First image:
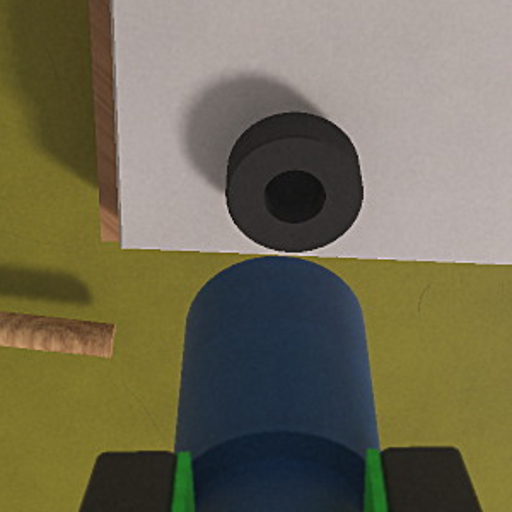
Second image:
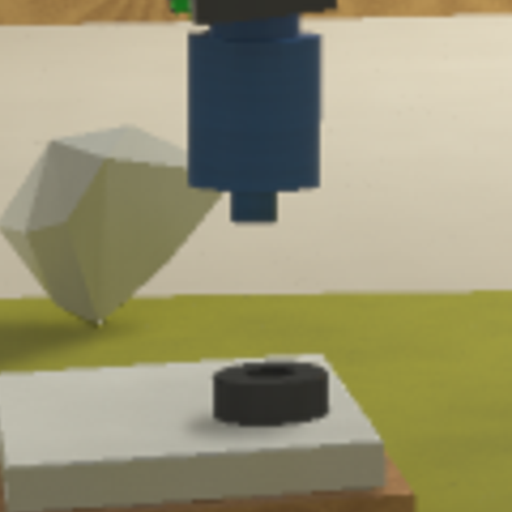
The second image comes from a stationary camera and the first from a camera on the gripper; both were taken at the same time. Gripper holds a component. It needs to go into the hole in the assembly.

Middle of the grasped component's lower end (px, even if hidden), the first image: x=274, y=297
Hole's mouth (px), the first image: x=294, y=197
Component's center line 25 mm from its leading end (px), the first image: x=276, y=456
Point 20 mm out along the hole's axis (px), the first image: x=298, y=277
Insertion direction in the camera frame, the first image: [-0.01, -0.57, 0.82]
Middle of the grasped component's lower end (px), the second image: x=253, y=221
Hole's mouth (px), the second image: x=270, y=372
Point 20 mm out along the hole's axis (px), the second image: x=265, y=259
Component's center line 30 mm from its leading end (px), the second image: x=254, y=45
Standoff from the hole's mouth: 27 mm
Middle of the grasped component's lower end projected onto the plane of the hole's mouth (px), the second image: x=260, y=376
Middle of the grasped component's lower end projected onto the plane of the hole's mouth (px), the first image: x=272, y=183

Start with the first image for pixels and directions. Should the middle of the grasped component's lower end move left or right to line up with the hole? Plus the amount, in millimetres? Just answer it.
Right, 3 mm

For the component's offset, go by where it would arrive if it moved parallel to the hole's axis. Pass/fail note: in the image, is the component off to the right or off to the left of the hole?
Off to the left

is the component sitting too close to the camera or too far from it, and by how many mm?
too close to the camera, 2 mm

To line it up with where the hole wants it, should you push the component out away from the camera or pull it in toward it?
Push out

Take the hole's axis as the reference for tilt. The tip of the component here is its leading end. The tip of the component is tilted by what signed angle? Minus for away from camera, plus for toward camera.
+3°

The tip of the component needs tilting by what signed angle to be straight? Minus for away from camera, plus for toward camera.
-3°

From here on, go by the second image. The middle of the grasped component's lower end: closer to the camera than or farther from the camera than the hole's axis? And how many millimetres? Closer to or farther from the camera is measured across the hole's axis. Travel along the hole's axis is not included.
Closer, 3 mm

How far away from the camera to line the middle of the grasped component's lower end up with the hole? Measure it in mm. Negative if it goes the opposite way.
3
